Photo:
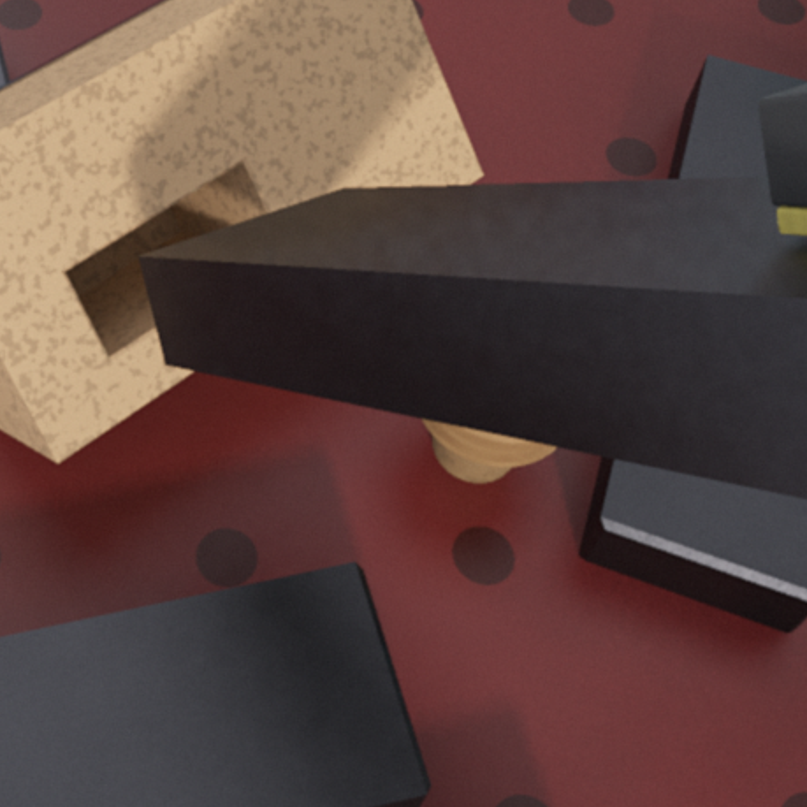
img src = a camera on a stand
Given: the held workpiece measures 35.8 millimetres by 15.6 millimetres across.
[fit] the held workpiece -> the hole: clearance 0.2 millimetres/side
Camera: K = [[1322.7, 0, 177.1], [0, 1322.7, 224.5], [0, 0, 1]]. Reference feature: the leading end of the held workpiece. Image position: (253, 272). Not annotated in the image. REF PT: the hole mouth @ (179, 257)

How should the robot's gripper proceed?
Swing the held workpiece's tail end 3 degrees toward the bottom of the picture and 3 degrees nearer to the camera, pivoting on its tip. Roll it 14 degrees anticlockwise, as seen from its tail end. Move the held workpiece 2 mm further from the camera. Then slide it straight in.
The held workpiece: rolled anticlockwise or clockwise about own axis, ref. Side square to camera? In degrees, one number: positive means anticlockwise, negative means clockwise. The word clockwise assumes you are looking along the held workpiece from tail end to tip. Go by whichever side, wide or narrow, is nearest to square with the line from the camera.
+20
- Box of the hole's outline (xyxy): [65, 161, 283, 358]
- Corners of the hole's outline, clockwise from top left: (65, 271), (244, 161), (283, 245), (110, 358)
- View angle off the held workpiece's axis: 33 degrees
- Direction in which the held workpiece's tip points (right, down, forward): [-0.49, -0.01, 0.87]
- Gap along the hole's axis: 27 mm
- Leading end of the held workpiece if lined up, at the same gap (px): (263, 272)
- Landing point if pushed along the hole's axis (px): (169, 258)
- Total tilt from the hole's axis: 4 degrees
